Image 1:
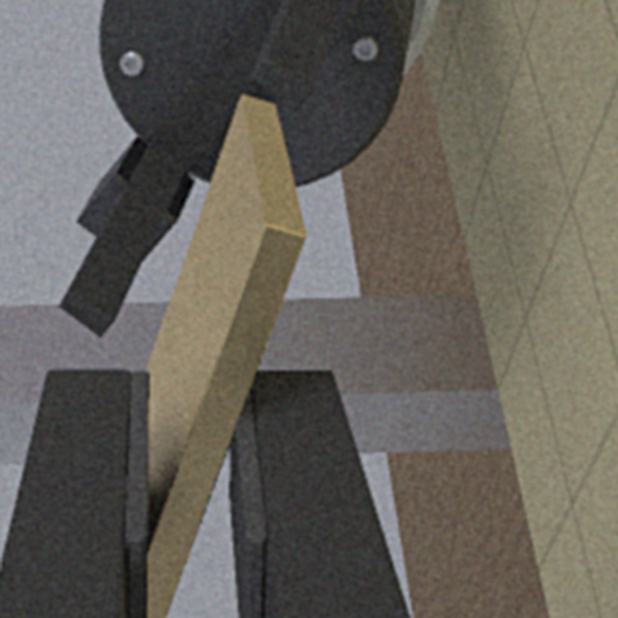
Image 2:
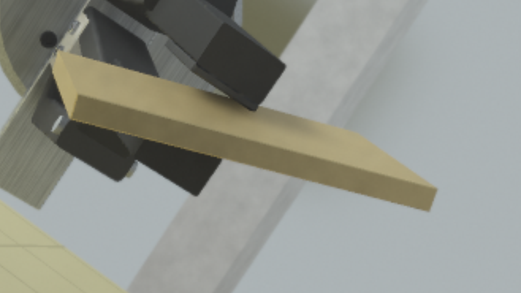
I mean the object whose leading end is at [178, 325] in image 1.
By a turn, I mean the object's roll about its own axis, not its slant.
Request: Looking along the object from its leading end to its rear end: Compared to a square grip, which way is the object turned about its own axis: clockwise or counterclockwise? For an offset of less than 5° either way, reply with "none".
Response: Counterclockwise

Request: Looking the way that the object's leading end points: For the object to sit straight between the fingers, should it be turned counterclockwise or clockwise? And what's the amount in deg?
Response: 17° counterclockwise
